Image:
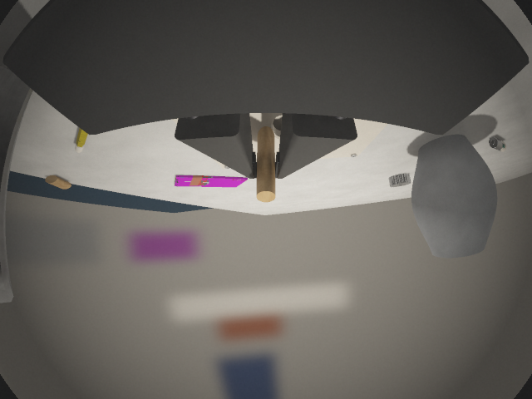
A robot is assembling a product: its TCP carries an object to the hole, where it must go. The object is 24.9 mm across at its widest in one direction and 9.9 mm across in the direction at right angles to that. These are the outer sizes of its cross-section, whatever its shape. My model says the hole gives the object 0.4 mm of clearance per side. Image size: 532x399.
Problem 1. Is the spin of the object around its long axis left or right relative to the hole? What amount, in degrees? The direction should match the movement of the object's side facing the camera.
Right, 5.8°

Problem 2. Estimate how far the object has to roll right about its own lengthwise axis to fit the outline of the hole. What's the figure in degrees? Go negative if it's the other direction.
-5.8

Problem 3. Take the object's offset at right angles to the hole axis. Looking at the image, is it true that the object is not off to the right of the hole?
Yes

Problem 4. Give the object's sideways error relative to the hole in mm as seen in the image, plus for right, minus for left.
-9.8 mm

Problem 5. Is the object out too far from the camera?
Yes

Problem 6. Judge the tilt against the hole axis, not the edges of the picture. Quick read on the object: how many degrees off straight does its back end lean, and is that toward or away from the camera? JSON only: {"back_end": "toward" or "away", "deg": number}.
{"back_end": "toward", "deg": 4.6}

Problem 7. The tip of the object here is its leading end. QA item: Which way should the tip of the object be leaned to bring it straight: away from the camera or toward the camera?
The tip should be leaned 4.6° toward the camera.

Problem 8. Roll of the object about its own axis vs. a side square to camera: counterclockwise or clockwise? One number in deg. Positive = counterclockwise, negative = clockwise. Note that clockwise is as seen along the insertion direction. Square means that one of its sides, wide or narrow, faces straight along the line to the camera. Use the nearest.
0.0

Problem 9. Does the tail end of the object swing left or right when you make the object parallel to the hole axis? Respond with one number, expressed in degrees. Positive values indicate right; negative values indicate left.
4.1
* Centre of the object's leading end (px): [266, 138]
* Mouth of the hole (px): [282, 128]
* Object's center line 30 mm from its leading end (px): [266, 187]
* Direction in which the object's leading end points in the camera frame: [0.00, -0.98, 0.22]
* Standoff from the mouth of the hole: 1.1 mm
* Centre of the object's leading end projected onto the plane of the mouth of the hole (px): [265, 136]
